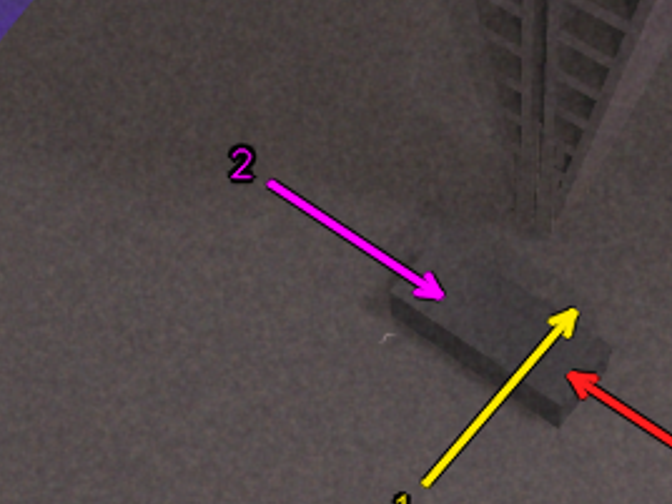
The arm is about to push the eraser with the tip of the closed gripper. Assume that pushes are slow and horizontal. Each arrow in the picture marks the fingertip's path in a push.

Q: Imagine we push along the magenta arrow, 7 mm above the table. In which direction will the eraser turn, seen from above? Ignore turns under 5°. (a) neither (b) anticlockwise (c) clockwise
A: a
